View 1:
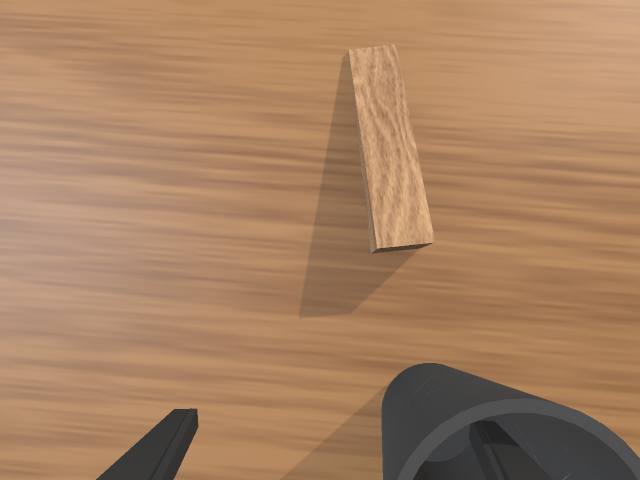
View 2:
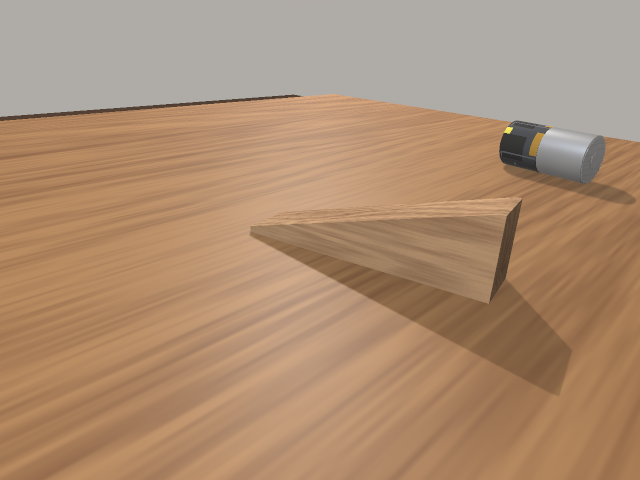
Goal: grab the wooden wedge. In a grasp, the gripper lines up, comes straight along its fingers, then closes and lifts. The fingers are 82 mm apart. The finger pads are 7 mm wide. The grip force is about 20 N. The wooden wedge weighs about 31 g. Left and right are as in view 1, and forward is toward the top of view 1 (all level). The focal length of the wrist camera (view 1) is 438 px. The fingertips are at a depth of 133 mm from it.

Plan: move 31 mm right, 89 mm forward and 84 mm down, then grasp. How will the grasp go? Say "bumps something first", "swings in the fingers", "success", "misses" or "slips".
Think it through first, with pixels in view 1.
Open fingertips: (314, 188) and (475, 192)
Their height above the table: 5 mm
Way in: clear.
The fingers overlap it by 27 mm from their tips.
Width at the pads: 26 mm
Once gripped, the pads press on it about 5° from head-on.
Weight: about 31 g
Center of mass: (389, 170)
The pads can hold that.
Answer: success
